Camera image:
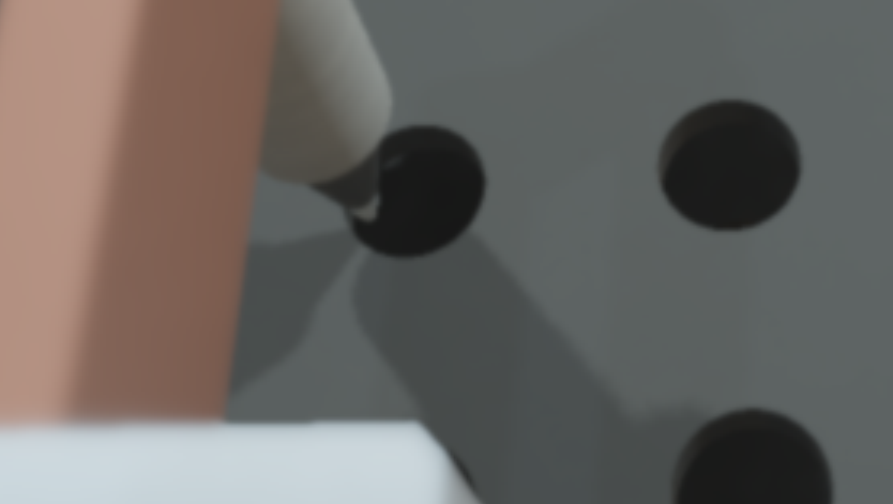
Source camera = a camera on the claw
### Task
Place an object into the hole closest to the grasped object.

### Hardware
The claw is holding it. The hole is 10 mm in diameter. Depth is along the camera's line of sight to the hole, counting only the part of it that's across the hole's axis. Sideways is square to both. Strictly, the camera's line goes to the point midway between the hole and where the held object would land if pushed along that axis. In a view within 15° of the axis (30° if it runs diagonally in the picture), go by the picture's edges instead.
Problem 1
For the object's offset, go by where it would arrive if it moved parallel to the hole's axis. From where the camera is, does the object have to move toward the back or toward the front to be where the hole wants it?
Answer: back

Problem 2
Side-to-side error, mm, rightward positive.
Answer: -3.4 mm

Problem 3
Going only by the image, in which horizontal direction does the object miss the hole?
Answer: Leftward

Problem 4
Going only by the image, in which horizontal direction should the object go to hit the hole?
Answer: Rightward
